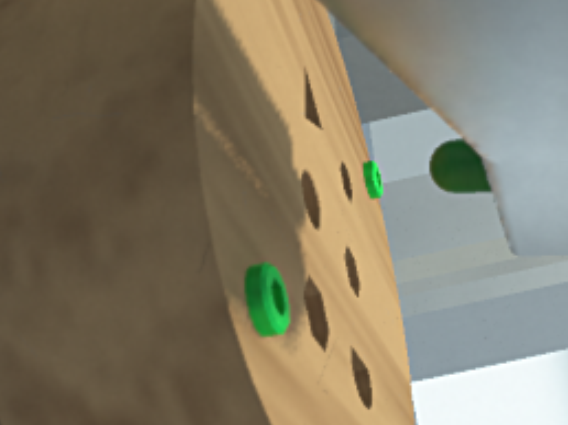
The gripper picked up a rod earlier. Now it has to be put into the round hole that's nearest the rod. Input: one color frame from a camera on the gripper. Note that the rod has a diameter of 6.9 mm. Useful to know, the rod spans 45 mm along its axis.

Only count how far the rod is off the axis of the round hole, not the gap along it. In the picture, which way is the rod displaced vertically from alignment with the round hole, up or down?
Up
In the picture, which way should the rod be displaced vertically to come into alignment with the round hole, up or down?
Down
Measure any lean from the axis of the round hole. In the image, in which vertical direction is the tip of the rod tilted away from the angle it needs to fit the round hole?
Up
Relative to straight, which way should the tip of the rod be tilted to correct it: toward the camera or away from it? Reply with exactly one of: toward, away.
toward
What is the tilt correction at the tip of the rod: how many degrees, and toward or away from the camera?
5° toward the camera
